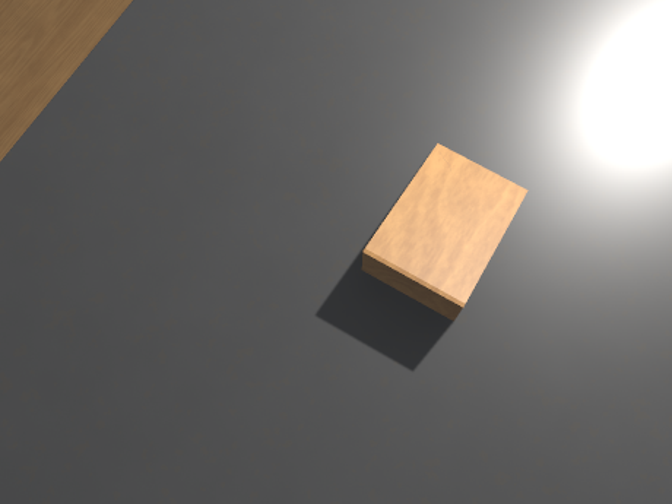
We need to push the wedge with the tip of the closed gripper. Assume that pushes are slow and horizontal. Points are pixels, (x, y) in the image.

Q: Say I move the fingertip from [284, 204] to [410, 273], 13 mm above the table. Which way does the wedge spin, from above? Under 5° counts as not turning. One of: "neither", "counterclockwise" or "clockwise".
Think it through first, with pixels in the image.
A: In the image, it goes mostly right.
The center of mass is at [437, 241].
The push's line passes below the center of mass.
Pushing right, below the center of mass, turns it counterclockwise.
Answer: counterclockwise
